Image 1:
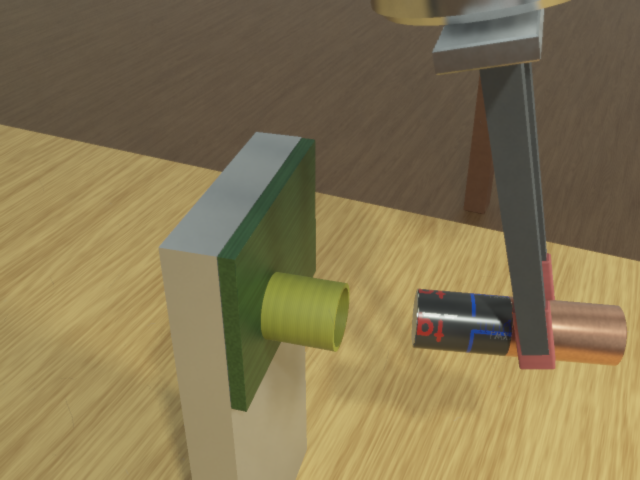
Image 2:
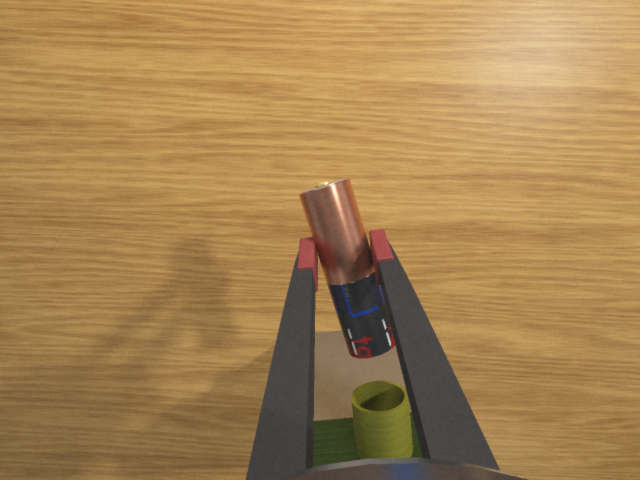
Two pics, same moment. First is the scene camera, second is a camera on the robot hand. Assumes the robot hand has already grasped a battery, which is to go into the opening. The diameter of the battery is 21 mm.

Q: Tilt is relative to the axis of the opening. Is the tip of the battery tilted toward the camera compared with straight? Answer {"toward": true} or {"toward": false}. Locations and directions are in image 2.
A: {"toward": true}
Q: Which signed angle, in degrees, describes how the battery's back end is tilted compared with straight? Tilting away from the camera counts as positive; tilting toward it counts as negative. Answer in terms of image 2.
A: +2°
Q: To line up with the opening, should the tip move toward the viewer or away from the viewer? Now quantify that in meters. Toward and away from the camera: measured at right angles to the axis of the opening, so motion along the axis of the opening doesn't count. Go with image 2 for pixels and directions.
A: Away, 0.005 m
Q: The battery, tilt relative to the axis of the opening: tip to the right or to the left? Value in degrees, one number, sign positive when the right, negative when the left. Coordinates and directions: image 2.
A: +11
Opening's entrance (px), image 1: (341, 317)
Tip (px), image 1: (414, 318)
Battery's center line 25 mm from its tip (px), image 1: (485, 324)
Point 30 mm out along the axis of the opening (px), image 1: (423, 331)
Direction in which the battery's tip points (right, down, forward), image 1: [-1.00, -0.08, 0.06]
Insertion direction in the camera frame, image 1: [-0.96, -0.14, 0.23]
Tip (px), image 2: (373, 346)
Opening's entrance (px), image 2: (379, 396)
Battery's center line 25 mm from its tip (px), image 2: (356, 291)
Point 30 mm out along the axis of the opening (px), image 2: (373, 333)
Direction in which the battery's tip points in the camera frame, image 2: [0.30, 0.94, 0.15]
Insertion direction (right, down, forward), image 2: [0.12, 0.97, 0.21]
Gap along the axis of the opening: 0.026 m
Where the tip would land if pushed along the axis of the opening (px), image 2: (378, 402)
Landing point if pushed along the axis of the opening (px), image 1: (342, 305)
